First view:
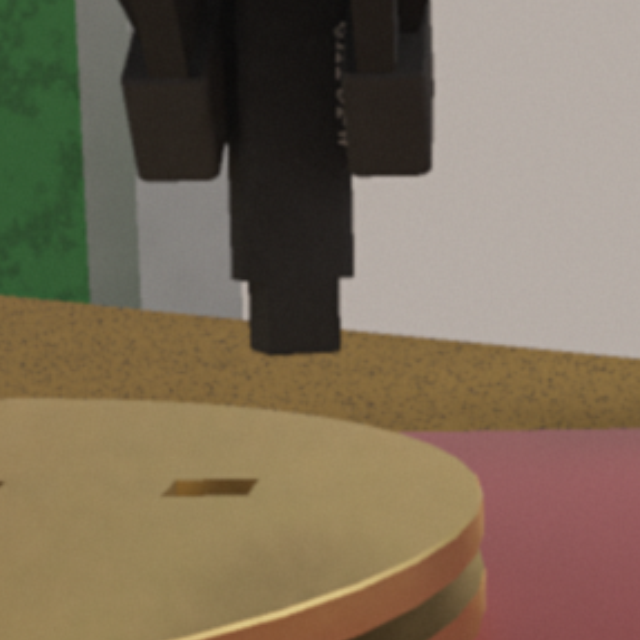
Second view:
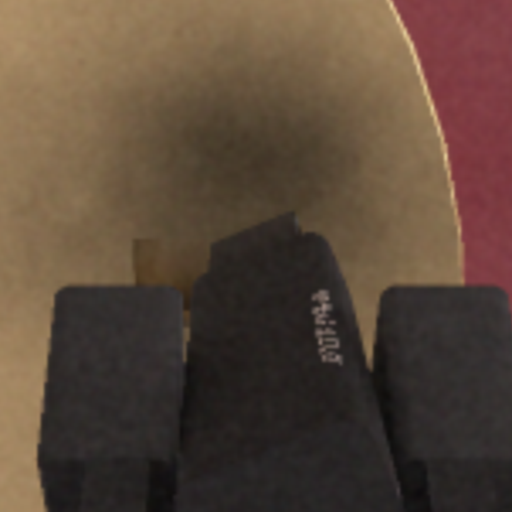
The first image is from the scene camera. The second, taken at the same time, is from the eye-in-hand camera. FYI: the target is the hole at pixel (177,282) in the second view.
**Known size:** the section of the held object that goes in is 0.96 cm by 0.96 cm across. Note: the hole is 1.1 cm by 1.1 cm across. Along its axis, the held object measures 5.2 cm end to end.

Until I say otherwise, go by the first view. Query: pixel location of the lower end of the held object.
[295, 351]
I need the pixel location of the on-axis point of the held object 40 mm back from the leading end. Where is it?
[286, 38]
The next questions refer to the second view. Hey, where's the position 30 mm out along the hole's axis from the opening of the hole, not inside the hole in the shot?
[166, 396]
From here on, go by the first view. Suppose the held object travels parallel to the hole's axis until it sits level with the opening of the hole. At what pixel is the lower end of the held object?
[299, 474]
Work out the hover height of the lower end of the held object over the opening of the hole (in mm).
16.2 mm
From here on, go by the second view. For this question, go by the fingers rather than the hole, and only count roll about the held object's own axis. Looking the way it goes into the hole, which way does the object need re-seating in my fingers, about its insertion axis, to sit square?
Clockwise
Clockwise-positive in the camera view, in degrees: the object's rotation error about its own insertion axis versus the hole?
-22°
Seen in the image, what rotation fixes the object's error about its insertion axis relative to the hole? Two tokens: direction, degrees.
clockwise 22
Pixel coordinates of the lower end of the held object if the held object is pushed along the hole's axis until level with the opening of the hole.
[265, 217]
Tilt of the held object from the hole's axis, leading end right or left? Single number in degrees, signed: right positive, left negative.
0
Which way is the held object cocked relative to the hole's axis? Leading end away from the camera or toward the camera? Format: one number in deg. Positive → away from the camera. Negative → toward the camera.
1
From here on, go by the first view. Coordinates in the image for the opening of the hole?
[211, 487]
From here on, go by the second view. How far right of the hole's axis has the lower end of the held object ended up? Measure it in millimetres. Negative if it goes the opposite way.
10.3
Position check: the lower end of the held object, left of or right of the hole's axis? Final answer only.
Right
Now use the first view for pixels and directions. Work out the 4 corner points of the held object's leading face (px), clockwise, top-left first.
[252, 350], [318, 346], [339, 352], [270, 356]
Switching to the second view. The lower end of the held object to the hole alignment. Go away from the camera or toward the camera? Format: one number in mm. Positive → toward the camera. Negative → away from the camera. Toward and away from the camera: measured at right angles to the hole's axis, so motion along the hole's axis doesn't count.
-8.3
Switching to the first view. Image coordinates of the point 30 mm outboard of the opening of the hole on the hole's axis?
[201, 251]
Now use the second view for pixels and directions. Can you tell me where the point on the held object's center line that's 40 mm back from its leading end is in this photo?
[283, 437]
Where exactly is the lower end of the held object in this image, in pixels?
[268, 266]
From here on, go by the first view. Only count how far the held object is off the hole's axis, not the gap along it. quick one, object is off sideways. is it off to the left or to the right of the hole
to the right
